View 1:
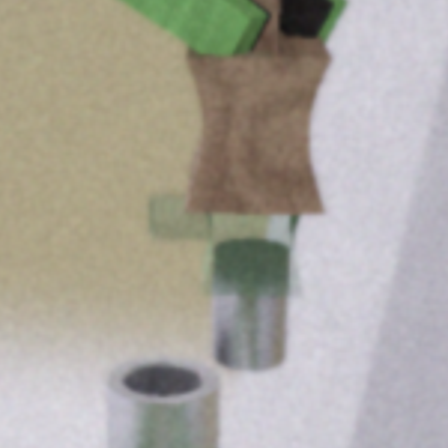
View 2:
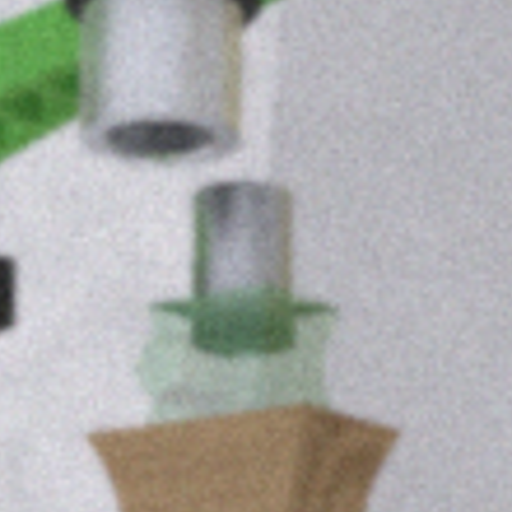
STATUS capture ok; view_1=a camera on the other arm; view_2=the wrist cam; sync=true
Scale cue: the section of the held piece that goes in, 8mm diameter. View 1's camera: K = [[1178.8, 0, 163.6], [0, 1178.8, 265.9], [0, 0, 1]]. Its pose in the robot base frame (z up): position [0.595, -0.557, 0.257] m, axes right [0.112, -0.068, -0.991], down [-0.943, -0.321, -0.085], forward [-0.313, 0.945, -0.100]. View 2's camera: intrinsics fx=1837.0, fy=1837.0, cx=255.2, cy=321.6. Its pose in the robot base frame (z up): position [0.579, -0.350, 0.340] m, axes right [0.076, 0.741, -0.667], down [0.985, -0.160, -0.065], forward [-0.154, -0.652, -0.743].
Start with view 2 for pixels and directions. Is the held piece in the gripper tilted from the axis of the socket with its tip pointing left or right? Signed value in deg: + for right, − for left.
0
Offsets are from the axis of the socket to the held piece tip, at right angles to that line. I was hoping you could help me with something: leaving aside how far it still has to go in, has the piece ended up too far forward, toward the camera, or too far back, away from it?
back
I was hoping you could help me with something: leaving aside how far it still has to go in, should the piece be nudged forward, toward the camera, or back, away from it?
forward
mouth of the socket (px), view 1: [163, 378]
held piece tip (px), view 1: [249, 357]
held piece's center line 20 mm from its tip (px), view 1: [253, 175]
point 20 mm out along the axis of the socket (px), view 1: [162, 197]
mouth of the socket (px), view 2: [161, 140]
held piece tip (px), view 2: [243, 195]
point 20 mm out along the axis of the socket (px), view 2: [157, 401]
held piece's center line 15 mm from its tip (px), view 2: [242, 382]
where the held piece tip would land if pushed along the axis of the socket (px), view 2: [243, 169]
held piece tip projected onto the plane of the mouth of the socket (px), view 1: [249, 376]
